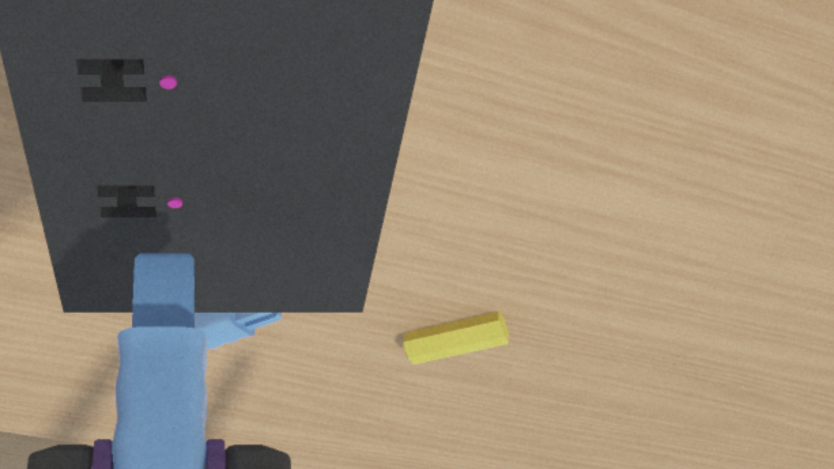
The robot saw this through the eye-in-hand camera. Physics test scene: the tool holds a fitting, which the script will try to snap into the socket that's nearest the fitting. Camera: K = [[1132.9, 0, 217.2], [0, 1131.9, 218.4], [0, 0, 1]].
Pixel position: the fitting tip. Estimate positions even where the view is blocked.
(165, 265)

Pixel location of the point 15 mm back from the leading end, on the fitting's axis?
(162, 367)

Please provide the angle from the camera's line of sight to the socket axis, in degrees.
56

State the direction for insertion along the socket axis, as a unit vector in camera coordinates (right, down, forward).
[0.00, -0.84, 0.54]

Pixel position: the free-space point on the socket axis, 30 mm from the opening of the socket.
(116, 398)

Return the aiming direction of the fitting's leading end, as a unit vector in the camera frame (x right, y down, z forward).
[0.00, -0.86, 0.52]

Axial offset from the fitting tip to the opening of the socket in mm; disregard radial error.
10.5 mm

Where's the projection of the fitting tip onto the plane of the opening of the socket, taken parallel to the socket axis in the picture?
(167, 201)

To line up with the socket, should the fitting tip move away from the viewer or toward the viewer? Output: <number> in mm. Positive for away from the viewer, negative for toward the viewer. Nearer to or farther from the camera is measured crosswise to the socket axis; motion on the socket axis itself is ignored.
0.5

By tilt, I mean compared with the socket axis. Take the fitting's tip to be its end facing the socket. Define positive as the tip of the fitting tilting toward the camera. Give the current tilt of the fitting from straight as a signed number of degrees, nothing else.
2

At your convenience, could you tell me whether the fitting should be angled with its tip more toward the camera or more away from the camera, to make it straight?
Away

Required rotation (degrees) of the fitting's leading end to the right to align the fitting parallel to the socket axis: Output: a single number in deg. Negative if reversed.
0
